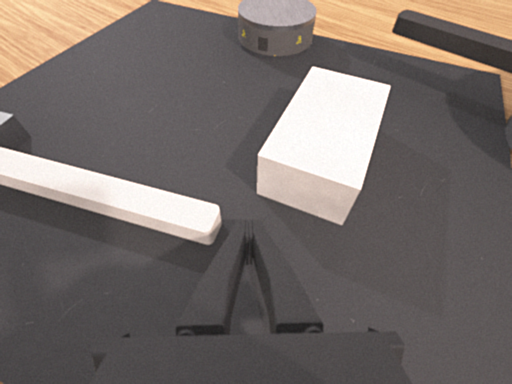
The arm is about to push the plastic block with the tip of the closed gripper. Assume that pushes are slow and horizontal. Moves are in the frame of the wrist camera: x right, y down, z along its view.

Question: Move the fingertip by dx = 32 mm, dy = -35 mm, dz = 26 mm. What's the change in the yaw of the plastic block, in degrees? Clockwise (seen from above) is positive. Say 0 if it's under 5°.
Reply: 0

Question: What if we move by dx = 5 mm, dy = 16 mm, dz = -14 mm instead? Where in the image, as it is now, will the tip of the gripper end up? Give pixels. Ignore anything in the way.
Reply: (256, 265)
